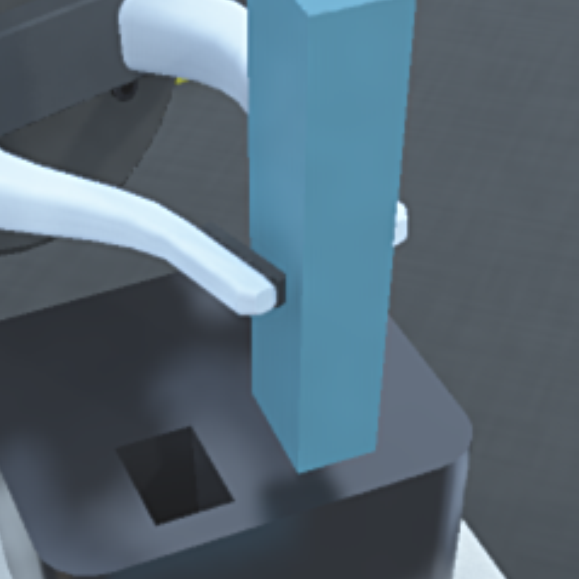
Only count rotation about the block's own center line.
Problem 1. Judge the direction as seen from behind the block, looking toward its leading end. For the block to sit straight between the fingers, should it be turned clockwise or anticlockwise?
Anticlockwise
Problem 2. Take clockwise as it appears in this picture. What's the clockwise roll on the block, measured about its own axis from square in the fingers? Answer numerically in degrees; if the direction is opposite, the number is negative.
17
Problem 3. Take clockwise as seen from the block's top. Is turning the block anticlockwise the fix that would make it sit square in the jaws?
Yes
